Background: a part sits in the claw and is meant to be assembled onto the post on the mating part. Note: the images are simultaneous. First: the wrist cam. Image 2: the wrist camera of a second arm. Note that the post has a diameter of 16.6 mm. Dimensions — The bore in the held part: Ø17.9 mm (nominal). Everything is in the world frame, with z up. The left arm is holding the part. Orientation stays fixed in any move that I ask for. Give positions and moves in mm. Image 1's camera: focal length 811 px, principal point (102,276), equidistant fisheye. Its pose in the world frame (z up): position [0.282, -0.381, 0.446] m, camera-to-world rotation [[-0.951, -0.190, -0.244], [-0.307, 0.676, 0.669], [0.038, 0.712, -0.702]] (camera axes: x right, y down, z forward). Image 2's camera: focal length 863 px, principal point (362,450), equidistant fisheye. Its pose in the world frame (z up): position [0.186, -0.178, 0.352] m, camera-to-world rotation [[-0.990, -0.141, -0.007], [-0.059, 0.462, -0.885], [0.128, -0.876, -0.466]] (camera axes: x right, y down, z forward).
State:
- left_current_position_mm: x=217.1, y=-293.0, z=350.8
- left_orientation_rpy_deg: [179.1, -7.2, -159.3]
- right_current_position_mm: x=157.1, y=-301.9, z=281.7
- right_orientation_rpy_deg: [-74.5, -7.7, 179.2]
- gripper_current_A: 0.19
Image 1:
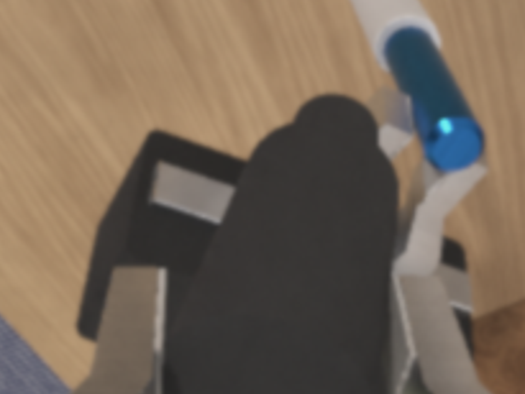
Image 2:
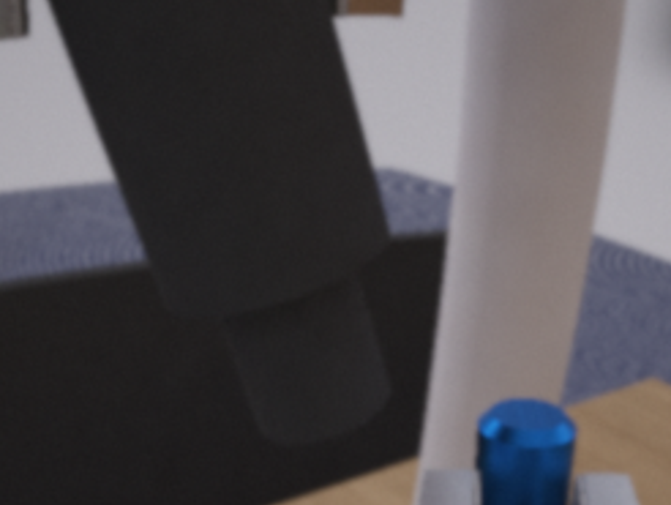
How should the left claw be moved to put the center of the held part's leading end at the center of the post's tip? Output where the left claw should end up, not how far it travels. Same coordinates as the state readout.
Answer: x=184.6, y=-299.4, z=351.9
